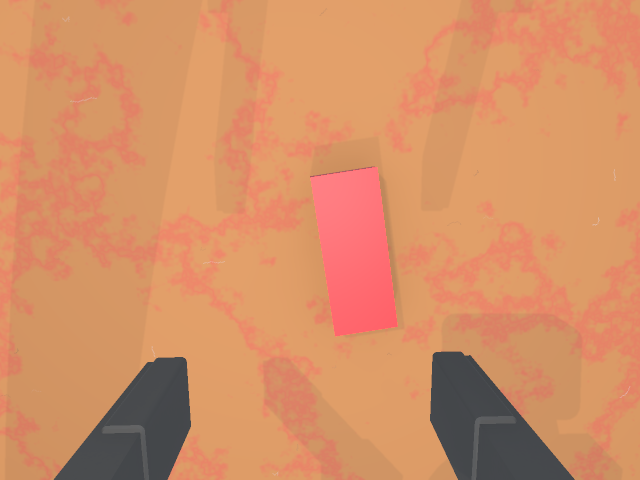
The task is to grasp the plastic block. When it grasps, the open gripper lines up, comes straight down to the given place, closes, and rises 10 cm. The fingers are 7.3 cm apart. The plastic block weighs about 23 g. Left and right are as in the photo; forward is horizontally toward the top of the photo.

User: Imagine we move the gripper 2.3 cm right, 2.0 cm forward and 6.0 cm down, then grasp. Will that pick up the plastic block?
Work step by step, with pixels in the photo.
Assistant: Open fingertips: (278, 277) and (447, 274)
Their height above the table: 0.6 cm
Way in: clear.
The fingers overlap it by 0.8 cm from their tips.
Width at the pads: 2.9 cm
Once gripped, the pads press on it head-on.
Weight: about 23 g
Center of mass: (353, 251), 1.1 cm horizontally from the middle of where it's gripped
The pads can hold that.
Answer: Yes

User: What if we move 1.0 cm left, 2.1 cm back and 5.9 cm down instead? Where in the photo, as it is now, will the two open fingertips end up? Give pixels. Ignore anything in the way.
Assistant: (205, 368) and (370, 364)

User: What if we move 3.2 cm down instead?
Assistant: (212, 348) and (407, 344)
